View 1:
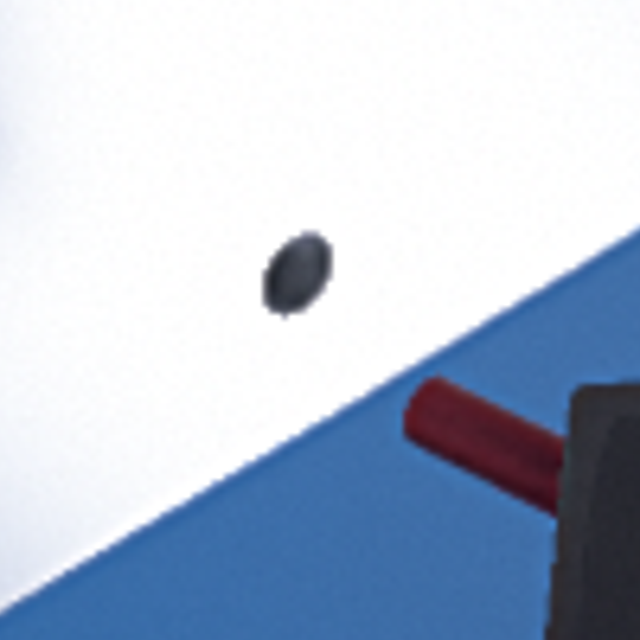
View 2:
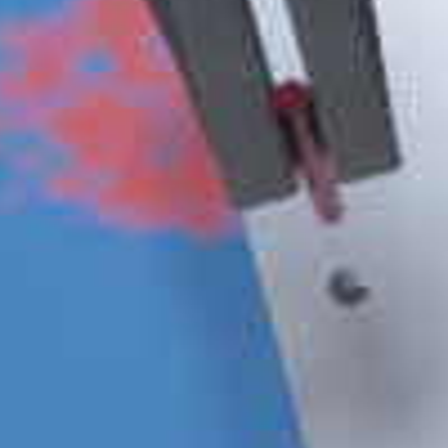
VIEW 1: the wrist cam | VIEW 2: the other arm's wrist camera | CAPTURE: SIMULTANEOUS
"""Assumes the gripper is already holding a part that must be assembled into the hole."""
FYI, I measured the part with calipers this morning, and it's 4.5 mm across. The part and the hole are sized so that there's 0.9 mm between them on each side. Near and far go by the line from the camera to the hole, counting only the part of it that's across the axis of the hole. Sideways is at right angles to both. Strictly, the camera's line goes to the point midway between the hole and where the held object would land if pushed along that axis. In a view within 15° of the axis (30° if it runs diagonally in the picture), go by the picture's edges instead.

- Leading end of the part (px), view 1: (427, 410)
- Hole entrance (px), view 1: (297, 274)
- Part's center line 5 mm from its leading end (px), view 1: (490, 442)
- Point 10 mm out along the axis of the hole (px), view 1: (393, 341)
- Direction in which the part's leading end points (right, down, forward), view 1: [-0.81, -0.33, 0.48]
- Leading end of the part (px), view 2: (329, 210)
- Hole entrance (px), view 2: (349, 286)
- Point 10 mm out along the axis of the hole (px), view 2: (339, 255)
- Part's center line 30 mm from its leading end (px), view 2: (301, 126)
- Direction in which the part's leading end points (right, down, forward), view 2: [-0.03, 0.21, 0.98]
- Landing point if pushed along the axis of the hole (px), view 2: (348, 266)
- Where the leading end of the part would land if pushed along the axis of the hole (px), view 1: (257, 289)
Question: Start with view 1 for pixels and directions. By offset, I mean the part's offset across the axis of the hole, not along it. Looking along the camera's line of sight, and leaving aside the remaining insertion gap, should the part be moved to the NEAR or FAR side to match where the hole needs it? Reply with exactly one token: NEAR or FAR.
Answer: FAR
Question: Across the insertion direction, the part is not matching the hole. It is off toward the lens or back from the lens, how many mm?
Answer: Toward the lens, 2.3 mm.
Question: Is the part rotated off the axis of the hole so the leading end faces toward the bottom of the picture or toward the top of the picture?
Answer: Down
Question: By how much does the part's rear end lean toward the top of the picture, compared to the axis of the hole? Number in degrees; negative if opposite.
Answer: +6.7
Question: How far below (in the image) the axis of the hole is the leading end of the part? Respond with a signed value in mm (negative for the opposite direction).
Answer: +2.3
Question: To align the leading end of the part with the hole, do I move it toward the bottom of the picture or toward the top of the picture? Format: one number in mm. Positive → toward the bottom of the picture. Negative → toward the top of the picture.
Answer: -2.3
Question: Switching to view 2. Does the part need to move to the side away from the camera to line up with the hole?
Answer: No
